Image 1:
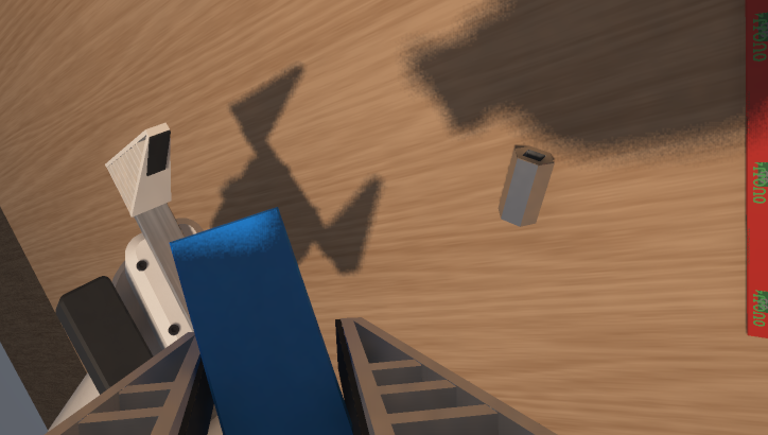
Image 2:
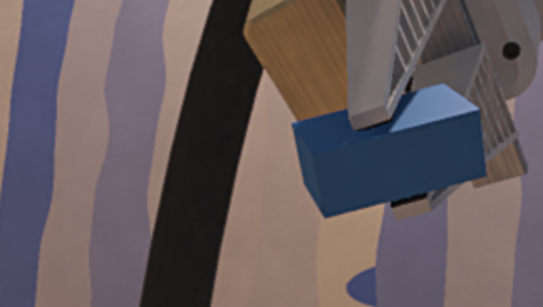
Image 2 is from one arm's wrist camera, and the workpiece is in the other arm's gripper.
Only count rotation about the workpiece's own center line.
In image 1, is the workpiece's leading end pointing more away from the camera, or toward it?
Away
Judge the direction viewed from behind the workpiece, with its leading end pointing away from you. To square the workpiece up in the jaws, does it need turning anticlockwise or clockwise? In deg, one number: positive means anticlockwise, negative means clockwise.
-15
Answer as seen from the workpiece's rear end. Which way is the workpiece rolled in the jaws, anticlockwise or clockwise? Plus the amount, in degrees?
Anticlockwise, 15°
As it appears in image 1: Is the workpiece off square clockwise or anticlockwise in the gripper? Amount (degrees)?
Anticlockwise, 15°
